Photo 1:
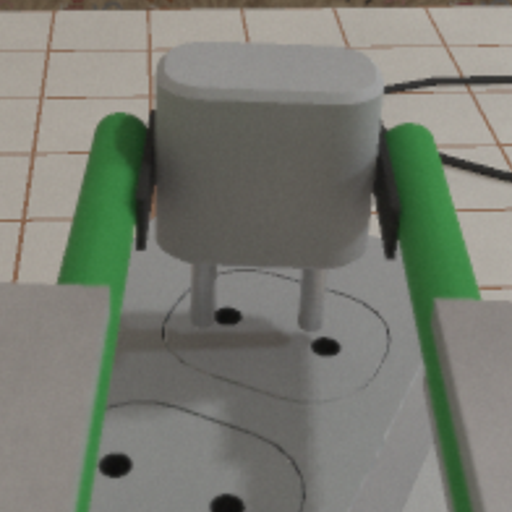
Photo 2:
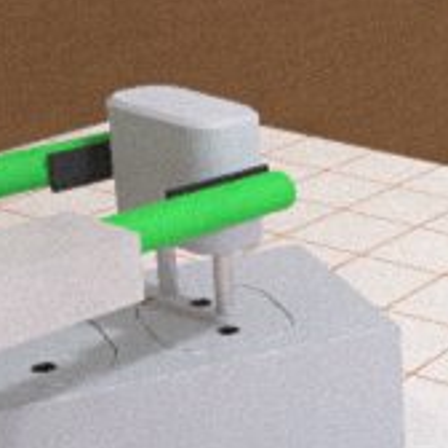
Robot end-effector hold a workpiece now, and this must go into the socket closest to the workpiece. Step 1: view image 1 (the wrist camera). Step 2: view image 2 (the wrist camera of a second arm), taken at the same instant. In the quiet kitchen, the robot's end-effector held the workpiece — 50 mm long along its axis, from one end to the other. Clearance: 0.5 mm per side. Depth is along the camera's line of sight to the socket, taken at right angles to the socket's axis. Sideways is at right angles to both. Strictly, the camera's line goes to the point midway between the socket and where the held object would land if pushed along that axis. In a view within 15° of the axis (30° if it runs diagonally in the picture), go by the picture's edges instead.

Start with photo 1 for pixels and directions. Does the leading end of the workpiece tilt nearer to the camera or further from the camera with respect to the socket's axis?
Nearer
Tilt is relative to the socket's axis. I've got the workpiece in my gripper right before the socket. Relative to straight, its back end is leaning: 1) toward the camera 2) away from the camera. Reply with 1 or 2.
2
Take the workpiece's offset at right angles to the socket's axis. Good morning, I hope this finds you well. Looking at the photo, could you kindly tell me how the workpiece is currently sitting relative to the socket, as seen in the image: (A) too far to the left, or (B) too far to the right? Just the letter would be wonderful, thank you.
A
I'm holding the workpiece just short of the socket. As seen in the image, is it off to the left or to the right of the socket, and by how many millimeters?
To the left, 4 mm
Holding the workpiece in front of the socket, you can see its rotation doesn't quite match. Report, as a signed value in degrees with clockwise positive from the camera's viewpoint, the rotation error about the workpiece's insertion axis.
-24 degrees
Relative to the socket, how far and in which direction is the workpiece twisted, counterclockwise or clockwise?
It's twisted 24° counterclockwise.
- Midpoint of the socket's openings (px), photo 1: (276, 331)
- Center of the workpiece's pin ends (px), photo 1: (256, 324)
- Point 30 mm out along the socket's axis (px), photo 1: (283, 189)
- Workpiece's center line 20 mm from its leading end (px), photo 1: (261, 228)
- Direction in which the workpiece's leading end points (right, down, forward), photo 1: [-0.03, 0.88, 0.47]
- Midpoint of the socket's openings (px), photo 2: (214, 316)
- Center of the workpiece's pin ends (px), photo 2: (197, 304)
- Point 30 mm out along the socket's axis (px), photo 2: (202, 199)
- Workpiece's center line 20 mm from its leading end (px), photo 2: (191, 226)
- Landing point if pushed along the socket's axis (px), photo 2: (198, 314)
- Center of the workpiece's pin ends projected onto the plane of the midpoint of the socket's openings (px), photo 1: (255, 336)
